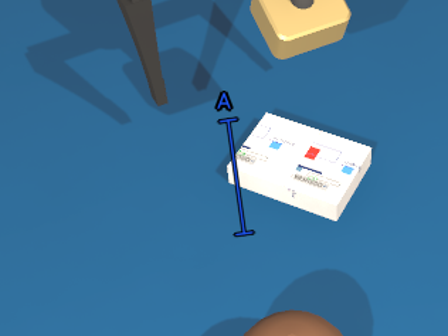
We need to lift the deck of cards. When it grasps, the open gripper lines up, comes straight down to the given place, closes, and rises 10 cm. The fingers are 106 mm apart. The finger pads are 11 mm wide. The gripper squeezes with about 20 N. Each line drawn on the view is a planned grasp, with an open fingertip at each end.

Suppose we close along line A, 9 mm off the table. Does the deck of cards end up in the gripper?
No.
